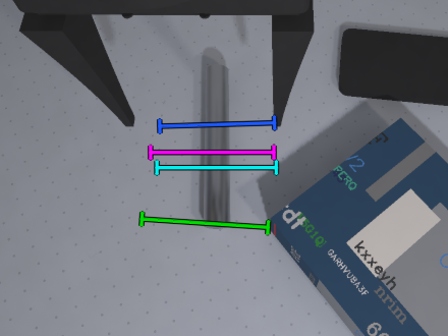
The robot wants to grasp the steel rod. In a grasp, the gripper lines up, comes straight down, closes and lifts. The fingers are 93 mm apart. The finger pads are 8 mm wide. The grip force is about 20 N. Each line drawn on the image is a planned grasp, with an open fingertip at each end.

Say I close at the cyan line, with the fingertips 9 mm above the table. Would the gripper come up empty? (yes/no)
no
